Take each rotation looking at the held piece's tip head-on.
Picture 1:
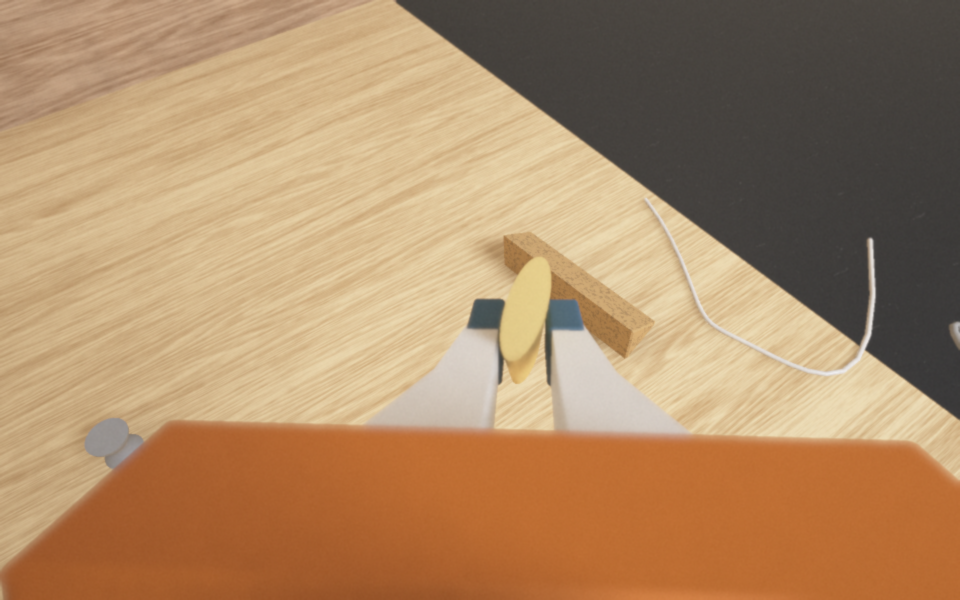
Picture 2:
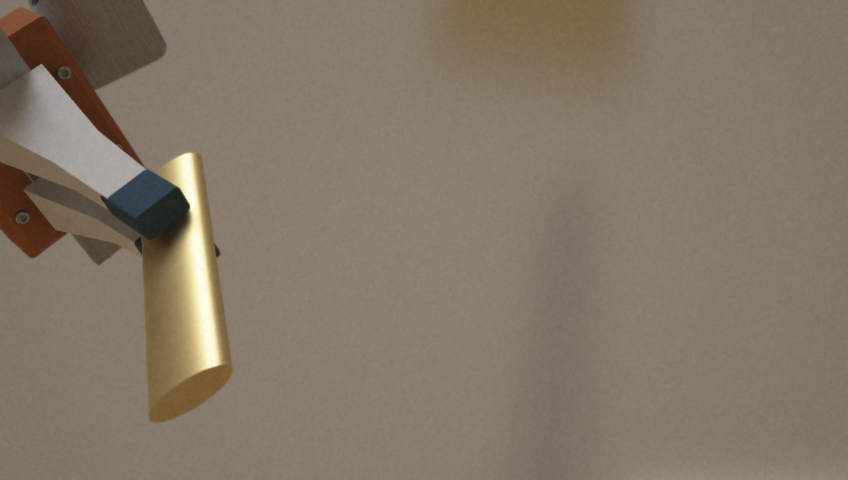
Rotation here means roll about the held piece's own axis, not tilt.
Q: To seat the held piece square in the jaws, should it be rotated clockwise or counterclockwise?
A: clockwise
